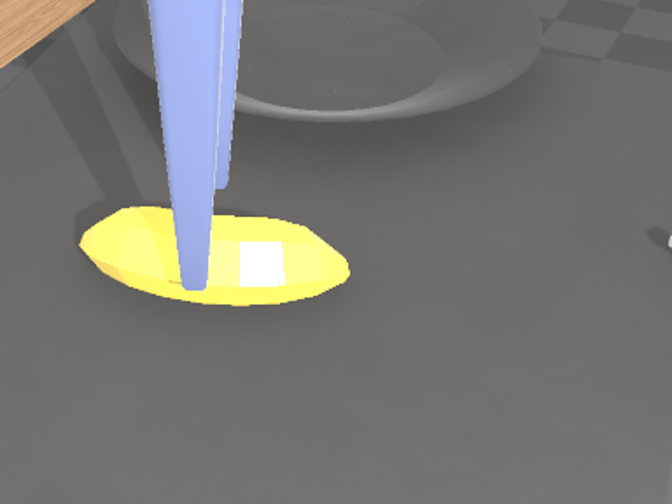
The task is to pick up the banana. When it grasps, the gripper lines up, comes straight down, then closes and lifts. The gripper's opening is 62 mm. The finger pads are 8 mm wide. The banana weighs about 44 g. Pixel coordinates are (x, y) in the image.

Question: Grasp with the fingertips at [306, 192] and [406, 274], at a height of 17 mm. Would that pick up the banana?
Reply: No
